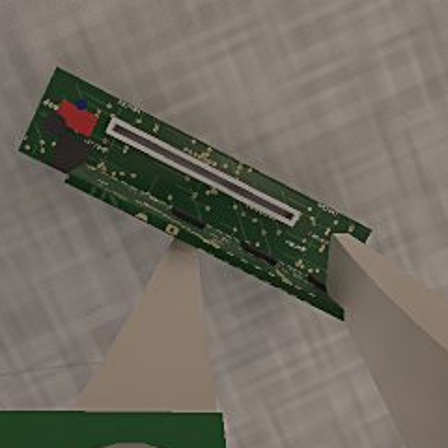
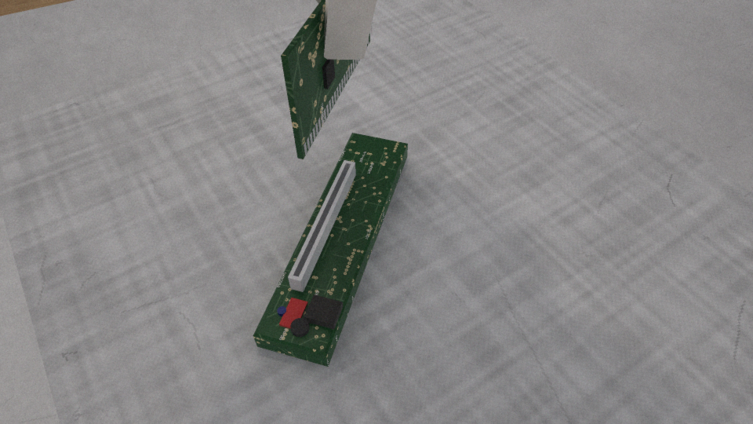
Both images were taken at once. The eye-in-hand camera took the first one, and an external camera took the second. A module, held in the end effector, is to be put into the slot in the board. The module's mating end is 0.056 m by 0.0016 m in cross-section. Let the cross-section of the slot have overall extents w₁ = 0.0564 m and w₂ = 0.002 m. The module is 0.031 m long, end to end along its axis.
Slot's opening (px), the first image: (205, 173)
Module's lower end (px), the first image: (215, 233)
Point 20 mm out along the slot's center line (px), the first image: (214, 178)
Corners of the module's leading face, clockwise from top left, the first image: (89, 164), (335, 289), (331, 296), (85, 172)
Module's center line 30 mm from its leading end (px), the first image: (240, 263)
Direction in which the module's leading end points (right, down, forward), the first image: [-0.11, -0.19, 0.98]
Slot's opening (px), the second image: (324, 215)
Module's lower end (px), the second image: (337, 94)
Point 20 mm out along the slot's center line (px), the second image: (319, 177)
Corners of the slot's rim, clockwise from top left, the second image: (345, 163), (350, 164), (299, 275), (293, 274)
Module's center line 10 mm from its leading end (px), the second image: (335, 64)
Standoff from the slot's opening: 57.7 mm
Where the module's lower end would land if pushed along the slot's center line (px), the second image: (348, 220)
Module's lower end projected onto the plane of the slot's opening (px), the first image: (190, 203)

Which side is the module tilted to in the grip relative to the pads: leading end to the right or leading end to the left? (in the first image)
Left

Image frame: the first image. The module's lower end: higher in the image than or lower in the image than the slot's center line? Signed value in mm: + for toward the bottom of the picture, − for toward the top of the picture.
8.3

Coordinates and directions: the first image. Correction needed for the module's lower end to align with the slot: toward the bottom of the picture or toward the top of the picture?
Up

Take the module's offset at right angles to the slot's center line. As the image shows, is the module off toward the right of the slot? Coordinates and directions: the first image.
No

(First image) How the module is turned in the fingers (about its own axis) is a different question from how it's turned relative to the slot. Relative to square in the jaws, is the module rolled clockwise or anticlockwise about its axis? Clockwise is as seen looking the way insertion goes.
Clockwise
